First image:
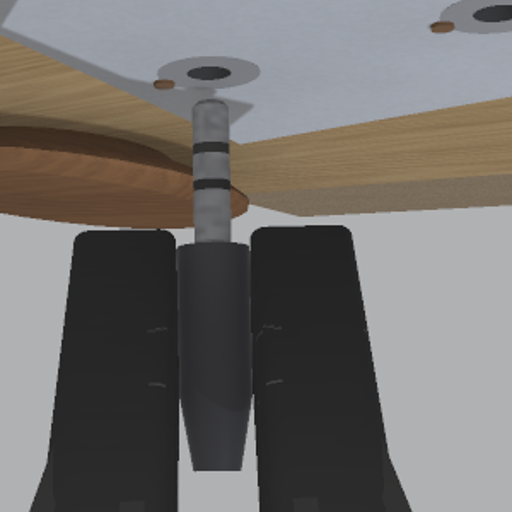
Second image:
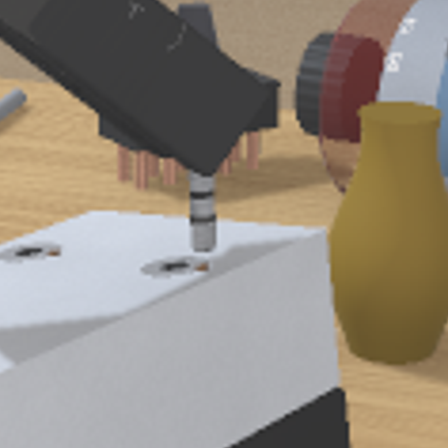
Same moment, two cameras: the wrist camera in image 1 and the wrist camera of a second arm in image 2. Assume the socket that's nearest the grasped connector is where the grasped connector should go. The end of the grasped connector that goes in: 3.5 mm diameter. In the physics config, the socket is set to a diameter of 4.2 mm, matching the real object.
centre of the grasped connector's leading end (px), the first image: (210, 102)
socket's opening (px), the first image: (208, 73)
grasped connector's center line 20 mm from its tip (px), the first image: (214, 310)
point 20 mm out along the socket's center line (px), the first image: (213, 285)
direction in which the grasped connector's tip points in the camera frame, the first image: [-0.02, -0.99, 0.11]
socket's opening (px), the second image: (174, 266)
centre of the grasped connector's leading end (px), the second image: (204, 250)
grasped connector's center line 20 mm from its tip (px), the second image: (198, 110)
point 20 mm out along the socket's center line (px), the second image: (161, 126)
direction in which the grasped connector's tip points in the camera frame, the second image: [0.04, 1.00, 0.04]
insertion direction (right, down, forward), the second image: [0.09, 0.99, 0.06]
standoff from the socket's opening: 1.4 mm
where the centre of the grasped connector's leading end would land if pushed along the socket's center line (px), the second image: (205, 259)
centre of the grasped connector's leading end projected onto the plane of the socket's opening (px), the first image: (209, 88)
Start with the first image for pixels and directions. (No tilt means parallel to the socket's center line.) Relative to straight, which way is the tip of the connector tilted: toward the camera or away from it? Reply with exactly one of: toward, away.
toward
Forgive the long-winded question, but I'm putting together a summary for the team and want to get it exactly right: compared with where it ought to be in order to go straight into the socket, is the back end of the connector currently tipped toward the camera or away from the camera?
Away
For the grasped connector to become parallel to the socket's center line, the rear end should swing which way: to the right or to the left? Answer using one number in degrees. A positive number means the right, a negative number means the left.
0
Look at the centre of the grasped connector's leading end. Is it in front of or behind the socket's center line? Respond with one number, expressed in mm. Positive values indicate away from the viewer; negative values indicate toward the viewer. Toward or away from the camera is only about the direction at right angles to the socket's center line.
+4.6
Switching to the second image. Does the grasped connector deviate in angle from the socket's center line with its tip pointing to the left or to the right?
left
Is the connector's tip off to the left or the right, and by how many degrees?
The left, 3°
